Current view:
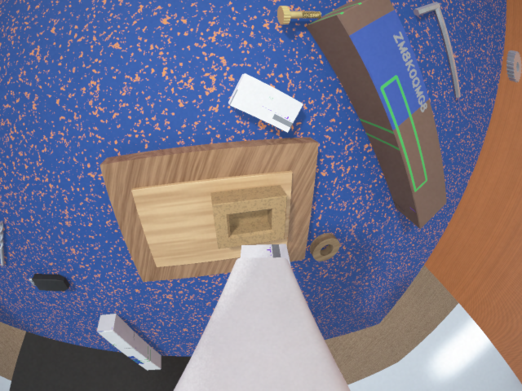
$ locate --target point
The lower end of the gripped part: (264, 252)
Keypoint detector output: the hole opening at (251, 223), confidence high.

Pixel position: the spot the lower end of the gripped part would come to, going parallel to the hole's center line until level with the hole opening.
(249, 212)
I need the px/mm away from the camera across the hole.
1.6
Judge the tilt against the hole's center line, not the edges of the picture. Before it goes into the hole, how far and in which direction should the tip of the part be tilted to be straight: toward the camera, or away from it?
13.0° toward the camera
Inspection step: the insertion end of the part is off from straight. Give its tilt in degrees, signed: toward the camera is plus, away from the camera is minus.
-13.0°
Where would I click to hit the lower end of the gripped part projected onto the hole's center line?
(266, 264)
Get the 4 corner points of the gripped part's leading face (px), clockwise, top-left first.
(242, 245), (284, 244), (284, 259), (244, 260)
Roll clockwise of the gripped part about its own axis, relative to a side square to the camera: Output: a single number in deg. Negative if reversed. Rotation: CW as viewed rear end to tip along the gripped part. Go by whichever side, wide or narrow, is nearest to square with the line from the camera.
1.5
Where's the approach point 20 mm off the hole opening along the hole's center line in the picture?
(261, 251)
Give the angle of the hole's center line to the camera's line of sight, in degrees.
37.4°
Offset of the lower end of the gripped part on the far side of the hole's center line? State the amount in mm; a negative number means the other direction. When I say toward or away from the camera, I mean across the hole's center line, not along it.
-6.7
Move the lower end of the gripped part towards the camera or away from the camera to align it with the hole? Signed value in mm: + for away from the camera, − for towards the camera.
6.7
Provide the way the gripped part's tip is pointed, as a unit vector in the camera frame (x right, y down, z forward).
[-0.02, -0.32, 0.95]
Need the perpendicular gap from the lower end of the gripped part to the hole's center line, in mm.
6.8 mm
